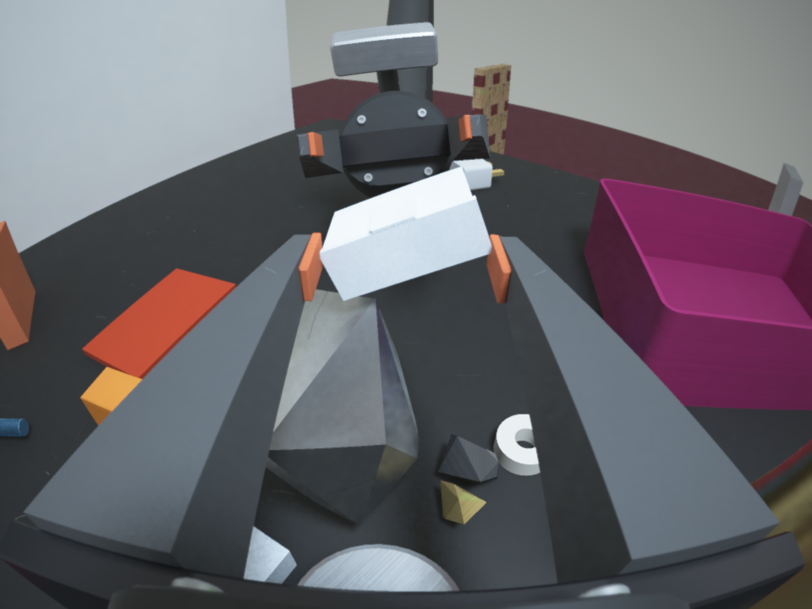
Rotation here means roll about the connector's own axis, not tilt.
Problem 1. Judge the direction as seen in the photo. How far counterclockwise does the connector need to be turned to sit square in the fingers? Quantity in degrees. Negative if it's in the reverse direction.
-21.6
